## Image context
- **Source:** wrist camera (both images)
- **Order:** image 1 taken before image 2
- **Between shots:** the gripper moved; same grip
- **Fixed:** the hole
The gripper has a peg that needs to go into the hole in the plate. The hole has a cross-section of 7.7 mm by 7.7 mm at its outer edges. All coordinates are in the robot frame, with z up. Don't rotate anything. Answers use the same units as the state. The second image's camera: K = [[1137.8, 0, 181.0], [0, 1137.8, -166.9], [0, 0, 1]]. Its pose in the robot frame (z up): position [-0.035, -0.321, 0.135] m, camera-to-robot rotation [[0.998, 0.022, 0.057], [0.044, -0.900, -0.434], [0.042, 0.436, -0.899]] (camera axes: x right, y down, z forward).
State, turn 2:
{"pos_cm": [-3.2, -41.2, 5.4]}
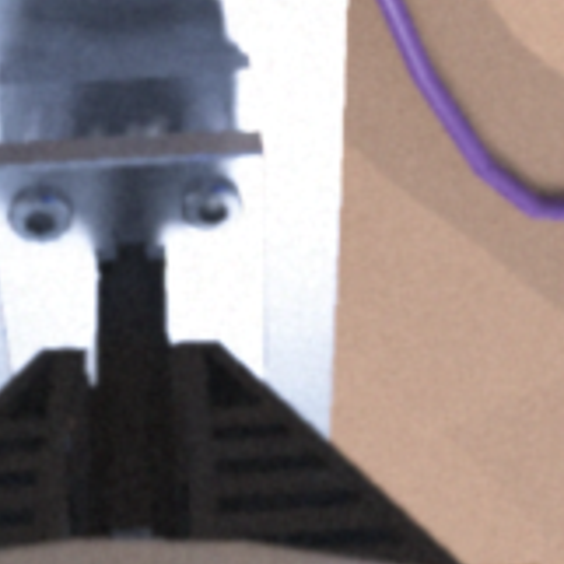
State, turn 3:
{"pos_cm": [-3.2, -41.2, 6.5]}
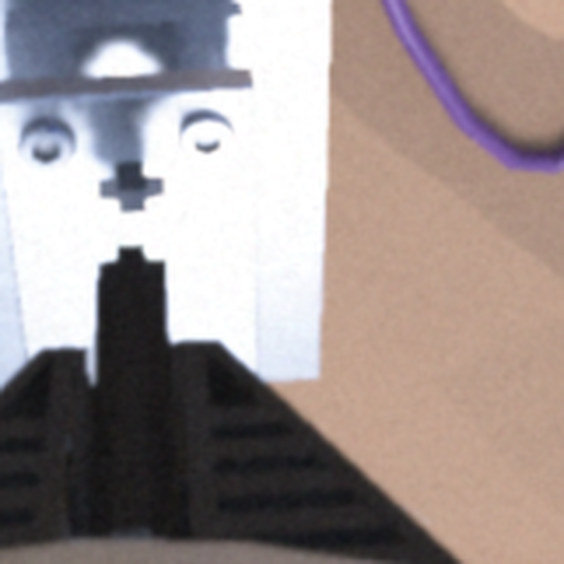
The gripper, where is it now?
[-3.2, -41.2, 6.5]

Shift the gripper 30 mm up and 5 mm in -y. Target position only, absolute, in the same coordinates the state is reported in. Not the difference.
[-3.2, -41.7, 9.5]

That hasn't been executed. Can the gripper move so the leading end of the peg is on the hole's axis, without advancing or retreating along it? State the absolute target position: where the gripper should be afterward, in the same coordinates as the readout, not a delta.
[-3.2, -41.1, 6.5]

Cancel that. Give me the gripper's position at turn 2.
[-3.2, -41.2, 5.4]
